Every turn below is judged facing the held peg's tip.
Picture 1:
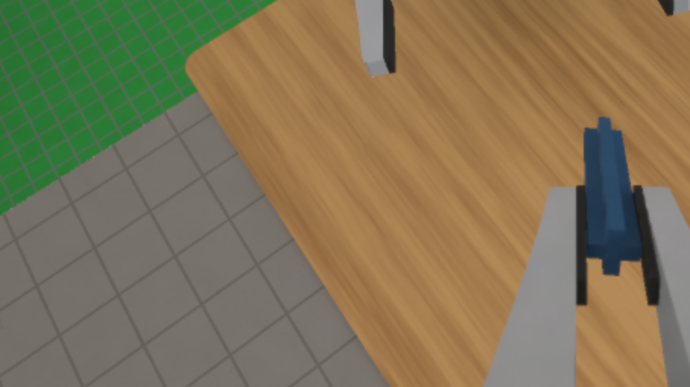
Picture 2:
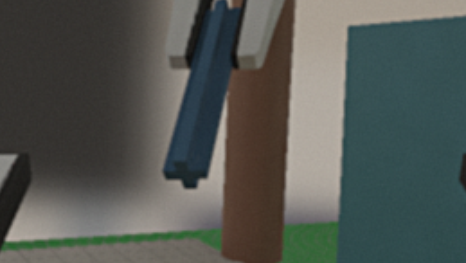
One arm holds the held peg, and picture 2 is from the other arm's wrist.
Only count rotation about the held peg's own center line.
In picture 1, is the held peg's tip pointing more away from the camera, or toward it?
Away
